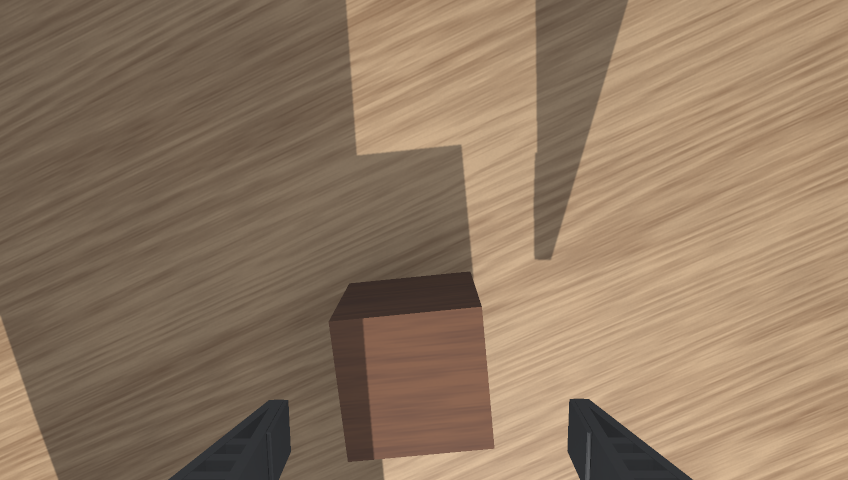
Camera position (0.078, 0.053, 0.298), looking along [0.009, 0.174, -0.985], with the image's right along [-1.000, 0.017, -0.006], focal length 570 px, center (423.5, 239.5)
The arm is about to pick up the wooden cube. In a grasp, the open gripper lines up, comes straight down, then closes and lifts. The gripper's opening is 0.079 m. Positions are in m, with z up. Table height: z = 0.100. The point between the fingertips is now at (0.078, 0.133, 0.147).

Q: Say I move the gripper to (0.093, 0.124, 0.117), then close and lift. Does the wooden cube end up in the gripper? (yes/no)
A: yes

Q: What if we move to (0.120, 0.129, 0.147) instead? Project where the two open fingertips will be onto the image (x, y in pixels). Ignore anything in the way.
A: (143, 416) and (421, 415)

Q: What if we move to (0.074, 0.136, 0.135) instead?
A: (314, 415) and (572, 414)

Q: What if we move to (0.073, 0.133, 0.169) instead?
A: (290, 468) and (610, 467)

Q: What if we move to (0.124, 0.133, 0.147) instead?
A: (130, 427) and (407, 427)
